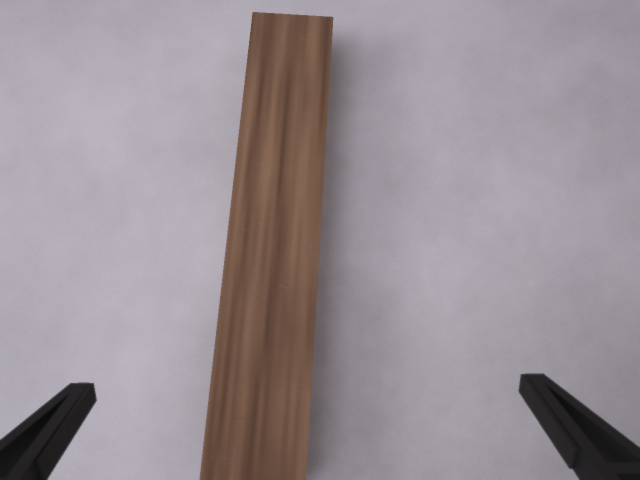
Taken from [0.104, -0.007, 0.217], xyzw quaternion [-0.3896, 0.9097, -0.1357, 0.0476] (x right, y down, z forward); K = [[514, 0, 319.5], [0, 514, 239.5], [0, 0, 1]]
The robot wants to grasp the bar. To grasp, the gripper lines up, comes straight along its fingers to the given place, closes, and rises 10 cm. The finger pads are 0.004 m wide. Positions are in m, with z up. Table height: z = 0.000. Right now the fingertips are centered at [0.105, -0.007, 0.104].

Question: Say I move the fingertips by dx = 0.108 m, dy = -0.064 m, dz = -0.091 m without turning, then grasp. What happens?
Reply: It's held firmly, and lifts cleanly.
